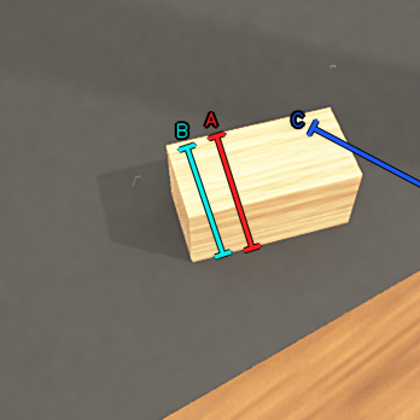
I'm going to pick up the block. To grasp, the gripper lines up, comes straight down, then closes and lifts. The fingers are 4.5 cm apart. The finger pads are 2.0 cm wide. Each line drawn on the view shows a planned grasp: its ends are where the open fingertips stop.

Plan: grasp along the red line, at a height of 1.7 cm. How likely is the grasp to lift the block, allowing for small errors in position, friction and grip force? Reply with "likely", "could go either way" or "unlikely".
likely
